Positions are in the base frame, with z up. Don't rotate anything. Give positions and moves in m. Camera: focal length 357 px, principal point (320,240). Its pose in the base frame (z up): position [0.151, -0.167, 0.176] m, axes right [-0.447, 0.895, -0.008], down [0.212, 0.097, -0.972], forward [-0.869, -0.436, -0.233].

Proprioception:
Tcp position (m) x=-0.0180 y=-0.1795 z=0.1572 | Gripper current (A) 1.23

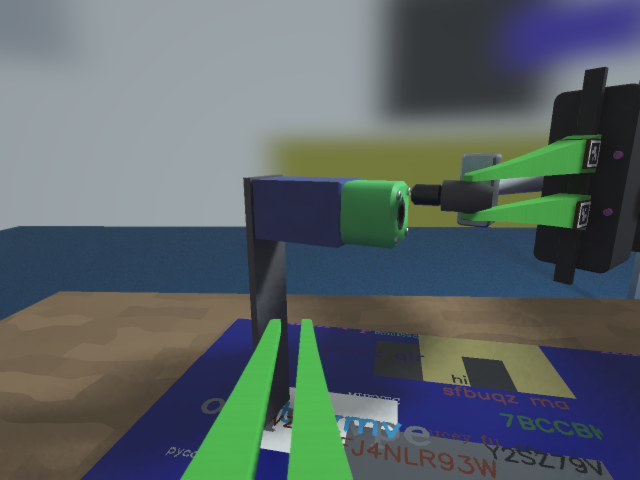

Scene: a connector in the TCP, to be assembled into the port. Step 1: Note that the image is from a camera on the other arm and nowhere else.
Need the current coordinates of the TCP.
x=-0.0180 y=-0.1795 z=0.1572
